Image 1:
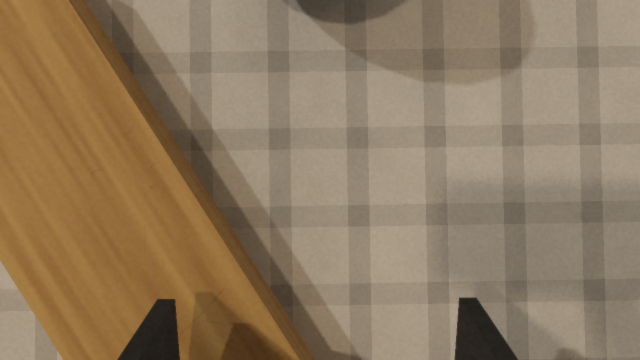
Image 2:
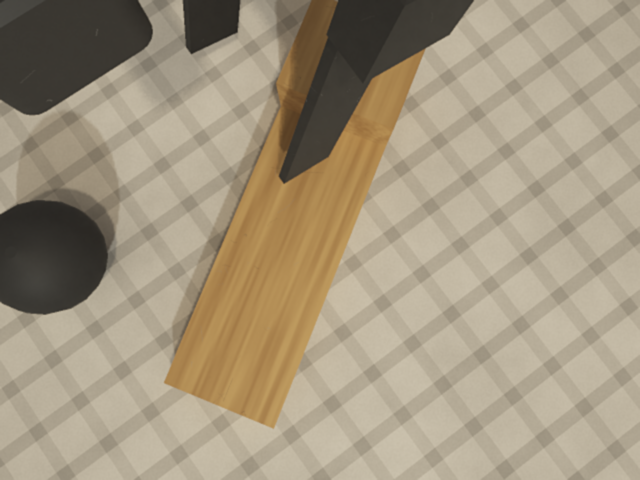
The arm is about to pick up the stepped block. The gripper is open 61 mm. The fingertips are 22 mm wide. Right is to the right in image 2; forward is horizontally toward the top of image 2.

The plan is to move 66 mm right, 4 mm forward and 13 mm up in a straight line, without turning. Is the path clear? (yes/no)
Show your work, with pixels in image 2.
Path of the gripper's tip: (257, 103) to (427, 81)
Height above the table: 26 mm to 39 mm
After 30 mm, a finger hits the stepped block at (312, 2).
Answer: no
